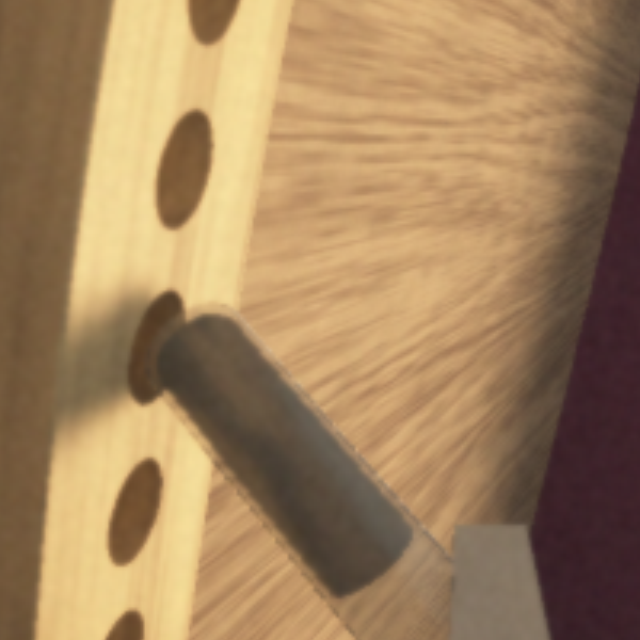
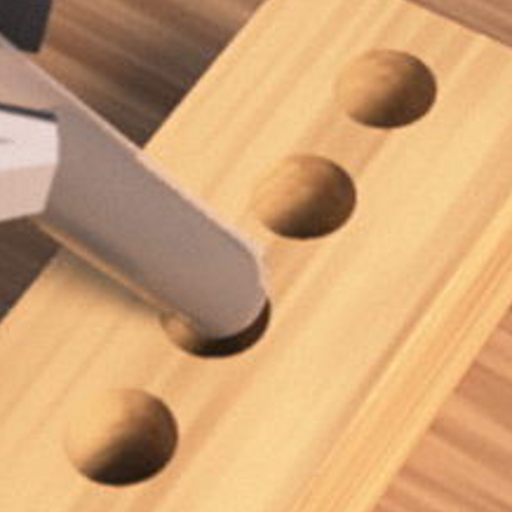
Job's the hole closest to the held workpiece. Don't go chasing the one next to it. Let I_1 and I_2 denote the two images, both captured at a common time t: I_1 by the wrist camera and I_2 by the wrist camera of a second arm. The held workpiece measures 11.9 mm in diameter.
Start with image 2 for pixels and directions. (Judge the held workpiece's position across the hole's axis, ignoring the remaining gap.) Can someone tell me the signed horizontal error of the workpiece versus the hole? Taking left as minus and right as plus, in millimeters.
+1.7 mm

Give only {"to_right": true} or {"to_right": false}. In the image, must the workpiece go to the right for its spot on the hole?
{"to_right": false}

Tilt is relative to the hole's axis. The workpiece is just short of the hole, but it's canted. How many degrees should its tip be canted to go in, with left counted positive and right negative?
+31°

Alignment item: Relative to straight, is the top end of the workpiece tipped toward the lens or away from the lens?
The top end is tipped 8° toward the lens.

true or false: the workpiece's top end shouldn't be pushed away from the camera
false

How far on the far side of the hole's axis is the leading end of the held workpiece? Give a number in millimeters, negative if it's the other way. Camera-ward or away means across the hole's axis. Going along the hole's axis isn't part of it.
0.5
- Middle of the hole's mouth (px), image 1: [157, 348]
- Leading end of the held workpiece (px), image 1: [188, 341]
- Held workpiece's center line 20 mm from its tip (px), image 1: [298, 474]
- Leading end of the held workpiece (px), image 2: [228, 291]
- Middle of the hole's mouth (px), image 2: [215, 312]
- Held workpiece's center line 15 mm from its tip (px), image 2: [150, 232]
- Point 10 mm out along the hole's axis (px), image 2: [211, 255]
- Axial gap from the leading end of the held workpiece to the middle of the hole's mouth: 3.0 mm
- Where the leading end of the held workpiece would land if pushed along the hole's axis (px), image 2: [229, 307]
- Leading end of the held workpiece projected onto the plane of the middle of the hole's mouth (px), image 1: [164, 334]

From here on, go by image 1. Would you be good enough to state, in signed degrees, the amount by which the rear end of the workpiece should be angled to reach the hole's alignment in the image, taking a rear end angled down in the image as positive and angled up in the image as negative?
-29°
